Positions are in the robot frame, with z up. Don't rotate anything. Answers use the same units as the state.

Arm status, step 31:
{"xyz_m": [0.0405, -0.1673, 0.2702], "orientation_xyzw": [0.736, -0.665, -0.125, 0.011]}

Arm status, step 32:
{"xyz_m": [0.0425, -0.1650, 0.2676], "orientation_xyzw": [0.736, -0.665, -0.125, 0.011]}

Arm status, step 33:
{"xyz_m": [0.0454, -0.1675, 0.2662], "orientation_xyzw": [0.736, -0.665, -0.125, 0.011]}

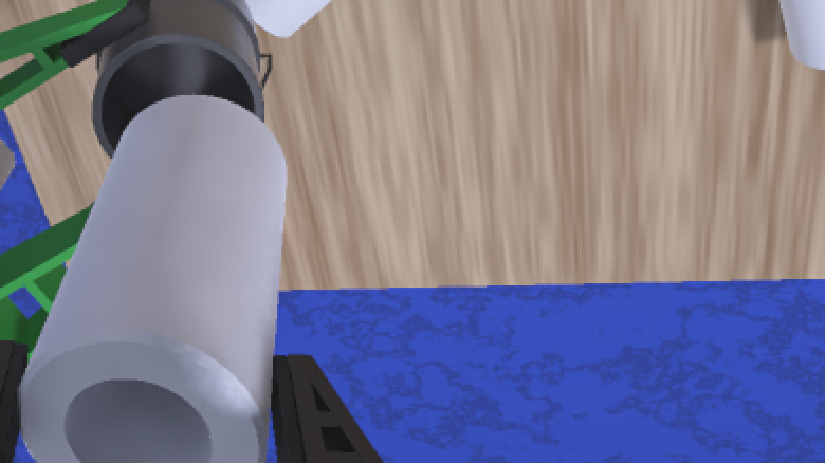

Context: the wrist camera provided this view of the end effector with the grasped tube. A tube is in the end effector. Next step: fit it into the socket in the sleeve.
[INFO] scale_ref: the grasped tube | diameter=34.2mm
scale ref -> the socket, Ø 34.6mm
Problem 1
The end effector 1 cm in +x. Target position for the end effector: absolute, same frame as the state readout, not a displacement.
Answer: [0.0554, -0.1675, 0.2662]
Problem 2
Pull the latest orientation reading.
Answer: [0.736, -0.665, -0.125, 0.011]
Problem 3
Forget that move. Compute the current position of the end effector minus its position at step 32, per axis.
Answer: [0.0029, -0.0025, -0.0014]
